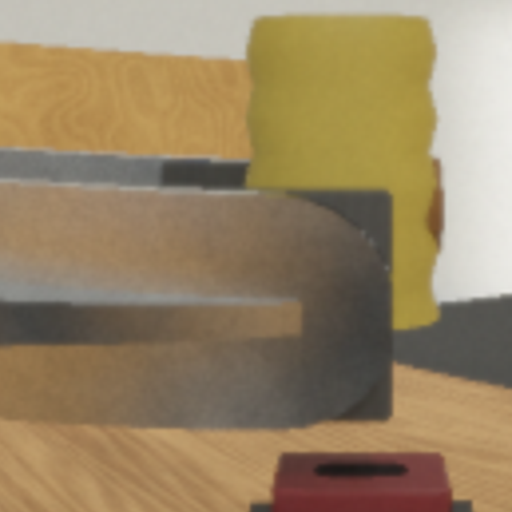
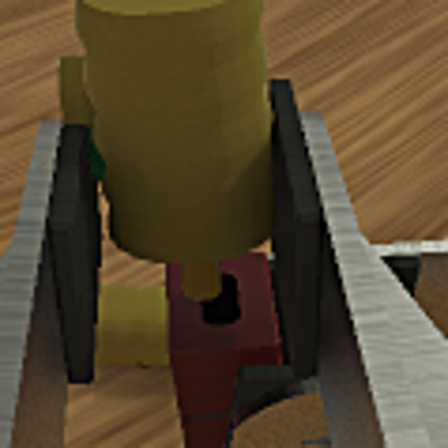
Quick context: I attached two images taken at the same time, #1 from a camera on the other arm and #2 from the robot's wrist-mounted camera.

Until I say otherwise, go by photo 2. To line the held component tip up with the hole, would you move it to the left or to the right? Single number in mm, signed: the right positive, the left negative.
1.6

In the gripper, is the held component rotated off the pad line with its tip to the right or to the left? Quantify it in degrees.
right, 4°

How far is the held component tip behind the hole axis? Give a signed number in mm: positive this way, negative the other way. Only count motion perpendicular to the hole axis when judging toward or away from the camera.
-1.7

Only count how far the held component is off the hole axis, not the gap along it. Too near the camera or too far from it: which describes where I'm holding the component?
Too near the camera.

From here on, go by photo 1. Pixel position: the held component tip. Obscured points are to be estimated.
[343, 412]

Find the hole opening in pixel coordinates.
[361, 470]

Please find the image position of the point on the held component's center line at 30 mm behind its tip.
[341, 119]

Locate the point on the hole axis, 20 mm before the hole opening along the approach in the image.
[359, 279]

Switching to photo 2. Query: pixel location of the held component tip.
[201, 275]

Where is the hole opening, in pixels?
[219, 298]

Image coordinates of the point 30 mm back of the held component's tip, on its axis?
[174, 58]

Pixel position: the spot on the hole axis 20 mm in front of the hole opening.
[204, 170]

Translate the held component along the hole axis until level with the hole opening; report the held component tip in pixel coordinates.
[206, 309]

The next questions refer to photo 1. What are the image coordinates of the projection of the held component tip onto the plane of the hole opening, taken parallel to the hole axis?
[344, 465]

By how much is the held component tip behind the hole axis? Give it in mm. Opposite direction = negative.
1.6
